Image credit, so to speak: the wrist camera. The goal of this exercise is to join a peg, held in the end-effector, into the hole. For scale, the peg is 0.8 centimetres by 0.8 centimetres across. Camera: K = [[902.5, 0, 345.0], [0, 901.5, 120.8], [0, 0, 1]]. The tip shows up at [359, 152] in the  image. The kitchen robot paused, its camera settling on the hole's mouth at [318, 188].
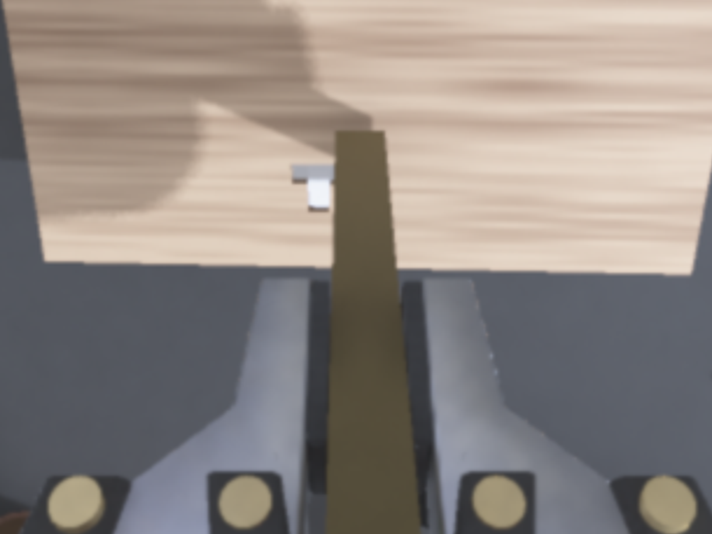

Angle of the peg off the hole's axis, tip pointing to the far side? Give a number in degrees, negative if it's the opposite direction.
-1
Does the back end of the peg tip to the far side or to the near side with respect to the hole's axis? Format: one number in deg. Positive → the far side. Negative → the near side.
1
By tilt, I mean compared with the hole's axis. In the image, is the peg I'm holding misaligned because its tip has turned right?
No
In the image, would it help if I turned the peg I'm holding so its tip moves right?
Yes
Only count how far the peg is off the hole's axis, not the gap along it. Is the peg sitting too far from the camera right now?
No
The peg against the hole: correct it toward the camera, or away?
away
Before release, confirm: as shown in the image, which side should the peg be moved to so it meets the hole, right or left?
Left
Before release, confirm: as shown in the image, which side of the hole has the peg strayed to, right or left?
Right
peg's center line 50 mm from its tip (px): [366, 359]
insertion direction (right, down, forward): [0.04, -0.41, 0.91]
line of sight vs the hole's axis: 29°
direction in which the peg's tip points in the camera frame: [0.00, -0.44, 0.90]
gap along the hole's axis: 3 mm
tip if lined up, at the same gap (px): [317, 196]
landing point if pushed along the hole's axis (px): [360, 144]
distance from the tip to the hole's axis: 11 mm
